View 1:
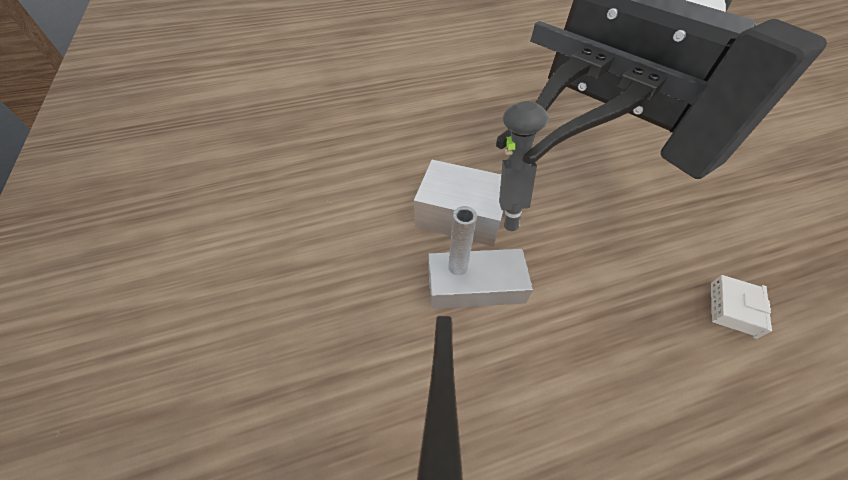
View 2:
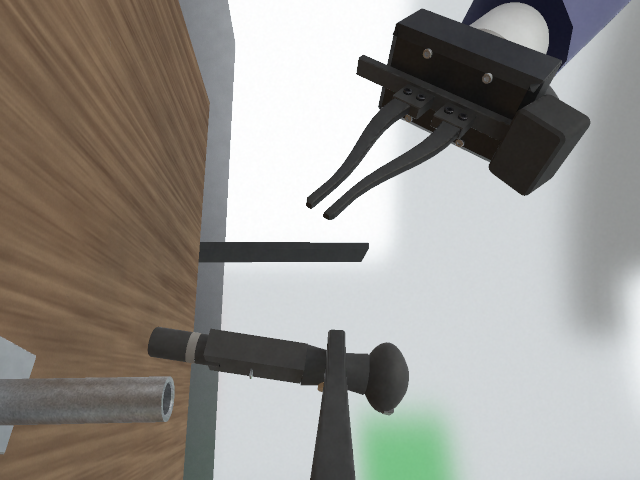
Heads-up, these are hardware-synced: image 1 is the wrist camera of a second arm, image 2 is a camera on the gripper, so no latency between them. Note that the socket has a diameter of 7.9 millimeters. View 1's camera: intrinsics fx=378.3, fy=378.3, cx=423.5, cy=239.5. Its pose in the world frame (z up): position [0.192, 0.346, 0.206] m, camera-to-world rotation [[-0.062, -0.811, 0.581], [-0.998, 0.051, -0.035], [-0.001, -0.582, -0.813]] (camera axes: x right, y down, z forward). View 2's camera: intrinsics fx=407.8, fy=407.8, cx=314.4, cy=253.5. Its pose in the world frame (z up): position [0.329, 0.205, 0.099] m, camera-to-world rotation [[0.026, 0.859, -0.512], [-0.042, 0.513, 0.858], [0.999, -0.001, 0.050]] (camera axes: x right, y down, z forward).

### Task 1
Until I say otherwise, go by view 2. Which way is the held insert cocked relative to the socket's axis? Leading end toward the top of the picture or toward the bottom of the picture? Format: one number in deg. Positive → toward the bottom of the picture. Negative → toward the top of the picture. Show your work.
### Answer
Leading end at [153, 341]
50 mm back along its center line: [364, 373]
If it were straight, that would be at [366, 339]
The difference has a component of 34.7 px toward the bottom of the picture
At about 4.35 px/mm, that's 34.7 / 4.35 = 8.0 mm
Its tail end leans asin(8.0 / 50) = 9° that way, so its leading end points toward the top of the picture
Final answer: -9
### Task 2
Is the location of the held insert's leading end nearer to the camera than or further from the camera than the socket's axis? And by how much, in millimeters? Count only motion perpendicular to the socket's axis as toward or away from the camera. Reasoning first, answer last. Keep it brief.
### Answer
View 2: leading end at [153, 341], socket at [168, 398]
View 1: leading end at [511, 226], socket at [465, 215]
Let g be the gap along the axis, d the offset away from view 2's camera, and s the offset downward in view 2
s ≈ -13.7 mm
In view 2 it looks -4.4 mm out along the axis: 0.96 g + 0.28 d + 0.02 s = -4.4
In view 1 it looks 22.0 mm across the axis (right is positive): -0.88 d - 0.47 s = 22.0
Solving: g = 0.9 mm, d = -17.7 mm
Final answer: nearer, 17.7 mm
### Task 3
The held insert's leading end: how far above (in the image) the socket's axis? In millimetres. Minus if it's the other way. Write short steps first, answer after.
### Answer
Leading end at [153, 341], socket at [168, 398]
Gap along the axis ≈ 0.7 mm
Pushed straight in, it lands at [150, 341]
Its miss has a component of 57.6 px toward the top of the picture
Scale that way ≈ 4.2 px/mm
Offset = 57.6 / 4.2 = 13.7 mm
Final answer: 13.7
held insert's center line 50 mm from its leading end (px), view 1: [523, 129]
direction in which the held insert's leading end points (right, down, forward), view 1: [0.07, 0.69, 0.72]
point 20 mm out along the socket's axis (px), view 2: [244, 397]
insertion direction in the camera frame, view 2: [-1.00, 0.00, -0.05]
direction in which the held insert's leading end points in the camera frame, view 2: [-0.99, -0.16, -0.03]
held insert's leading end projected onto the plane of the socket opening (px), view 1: [511, 227]
